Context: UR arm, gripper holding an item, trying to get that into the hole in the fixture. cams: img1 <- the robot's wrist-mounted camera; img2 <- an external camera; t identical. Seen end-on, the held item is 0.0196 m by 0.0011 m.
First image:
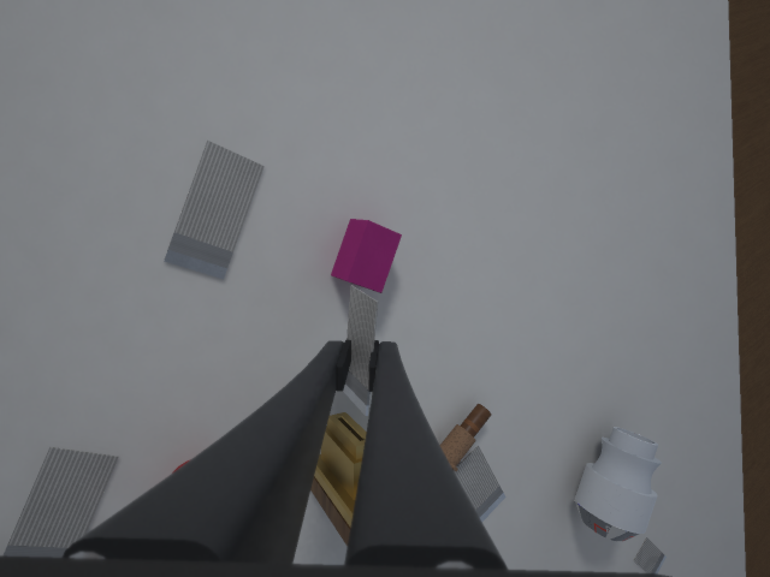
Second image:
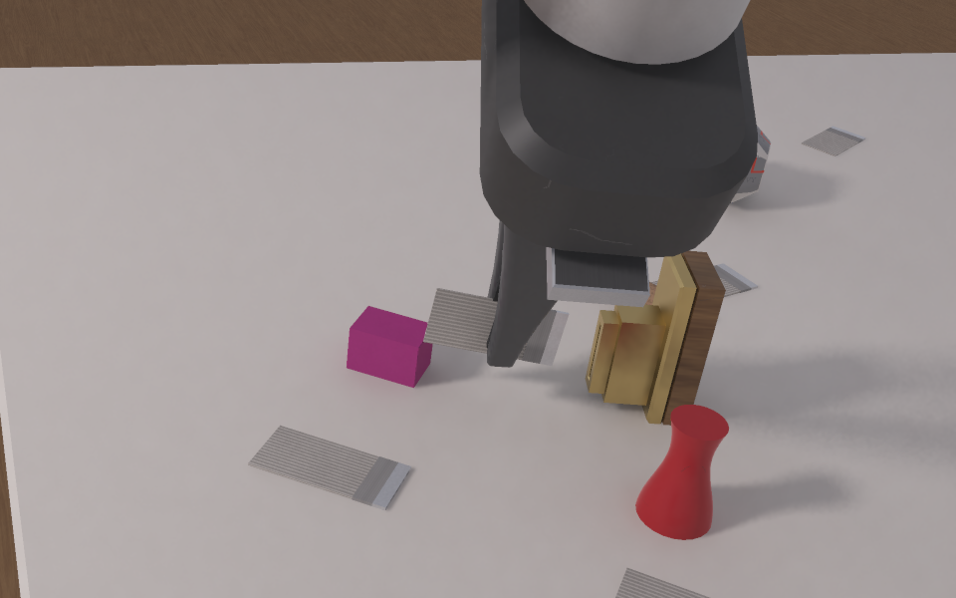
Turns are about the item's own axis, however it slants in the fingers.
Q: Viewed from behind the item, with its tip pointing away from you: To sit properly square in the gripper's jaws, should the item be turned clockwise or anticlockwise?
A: Clockwise

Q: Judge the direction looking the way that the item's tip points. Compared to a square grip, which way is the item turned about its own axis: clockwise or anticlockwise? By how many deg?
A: Anticlockwise, 31°

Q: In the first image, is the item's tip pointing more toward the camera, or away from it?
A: Away
